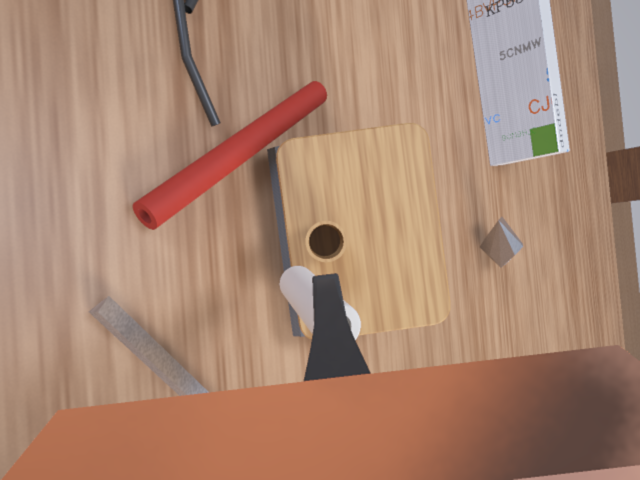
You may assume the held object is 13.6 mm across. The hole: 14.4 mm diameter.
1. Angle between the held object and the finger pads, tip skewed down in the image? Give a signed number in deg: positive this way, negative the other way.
5

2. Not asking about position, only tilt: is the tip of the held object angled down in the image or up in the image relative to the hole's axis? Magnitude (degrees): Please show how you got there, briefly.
Tip at (297, 283)
20 mm back along its center line: (309, 296)
If it were straight, that would be at (295, 289)
The difference has a component of 7.6 px down in the image
At about 2.91 px/mm, that's 7.6 / 2.91 = 2.6 mm
Its rear end leans asin(2.6 / 20) = 7° that way, so its tip points up in the image
So: Up, 7°

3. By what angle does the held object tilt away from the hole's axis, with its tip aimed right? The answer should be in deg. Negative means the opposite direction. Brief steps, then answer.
Tip at (297, 283)
20 mm back along its center line: (309, 296)
If it were straight, that would be at (295, 289)
The difference has a component of 13.8 px right
At about 2.91 px/mm, that's 13.8 / 2.91 = 4.7 mm
Its rear end leans asin(4.7 / 20) = 14° that way, so its tip points left
So: -14

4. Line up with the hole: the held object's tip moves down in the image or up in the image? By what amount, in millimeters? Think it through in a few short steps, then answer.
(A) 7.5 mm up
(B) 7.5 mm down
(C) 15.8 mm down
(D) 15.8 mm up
Tip at (297, 283), hole at (326, 241)
Gap along the axis ≈ 12.0 mm
Pushed straight in, it lands at (297, 280)
Its miss has a component of 38.7 px down in the image
Scale that way ≈ 2.45 px/mm
Offset = 38.7 / 2.45 = 15.8 mm
So: D

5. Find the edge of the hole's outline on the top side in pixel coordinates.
(326, 223)

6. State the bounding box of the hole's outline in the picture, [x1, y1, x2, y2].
[308, 223, 343, 259]

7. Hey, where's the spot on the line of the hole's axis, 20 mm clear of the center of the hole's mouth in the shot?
(327, 242)

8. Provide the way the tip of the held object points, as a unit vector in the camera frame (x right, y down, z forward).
[-0.25, -0.15, 0.96]
